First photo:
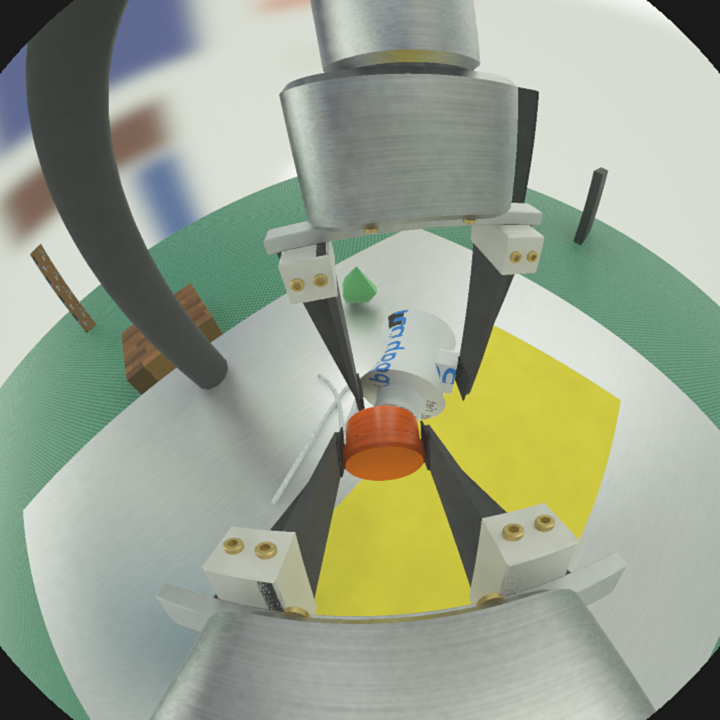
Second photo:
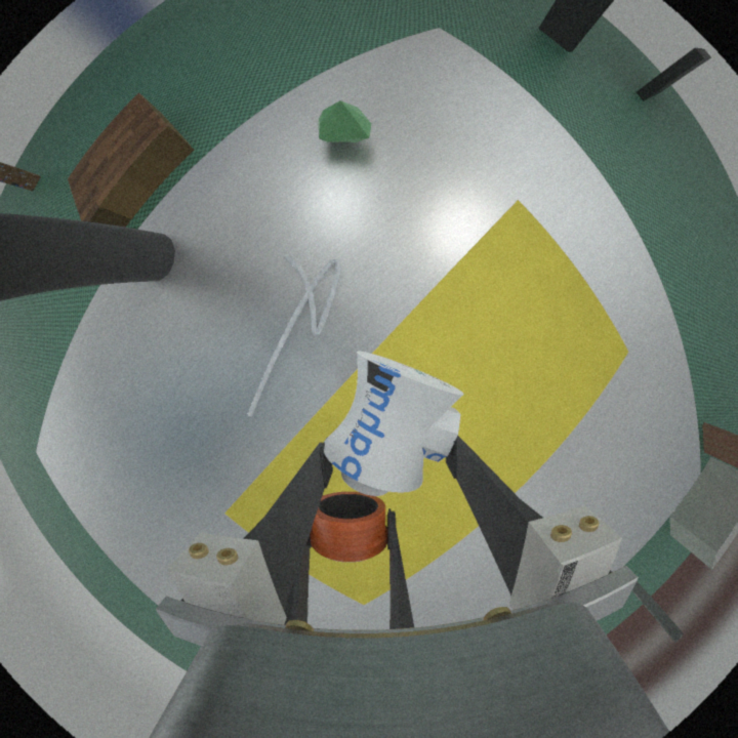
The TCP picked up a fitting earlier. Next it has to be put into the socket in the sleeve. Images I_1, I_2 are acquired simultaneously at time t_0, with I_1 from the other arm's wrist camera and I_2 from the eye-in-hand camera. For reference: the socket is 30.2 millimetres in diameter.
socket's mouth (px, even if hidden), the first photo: [381, 427]
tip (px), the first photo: [395, 415]
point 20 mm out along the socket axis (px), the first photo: [379, 399]
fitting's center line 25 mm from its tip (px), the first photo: [405, 382]
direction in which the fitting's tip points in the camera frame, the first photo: [-0.32, 0.76, -0.56]
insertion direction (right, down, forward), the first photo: [0.02, 0.68, -0.73]
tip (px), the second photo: [364, 481]
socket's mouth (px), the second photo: [348, 505]
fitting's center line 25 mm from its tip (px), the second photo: [381, 441]
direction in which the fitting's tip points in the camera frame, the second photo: [-0.35, 0.93, 0.13]
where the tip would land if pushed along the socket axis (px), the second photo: [365, 500]
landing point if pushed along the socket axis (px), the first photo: [397, 432]
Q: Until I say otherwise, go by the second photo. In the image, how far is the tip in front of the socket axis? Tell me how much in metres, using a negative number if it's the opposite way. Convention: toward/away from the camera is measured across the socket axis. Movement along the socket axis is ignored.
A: -0.0062
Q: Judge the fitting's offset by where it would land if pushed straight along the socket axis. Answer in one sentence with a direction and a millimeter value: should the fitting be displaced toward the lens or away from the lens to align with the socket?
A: It should be displaced 6.2 mm toward the lens.
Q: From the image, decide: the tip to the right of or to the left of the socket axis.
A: right
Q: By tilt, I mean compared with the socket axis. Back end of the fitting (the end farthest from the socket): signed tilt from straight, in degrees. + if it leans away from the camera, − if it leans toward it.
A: -10°
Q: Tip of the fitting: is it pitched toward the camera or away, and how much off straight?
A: Away, 10°
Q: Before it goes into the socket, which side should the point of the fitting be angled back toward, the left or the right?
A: It should be angled back toward the right.
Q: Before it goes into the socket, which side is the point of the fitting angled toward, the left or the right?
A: It's angled toward the left.
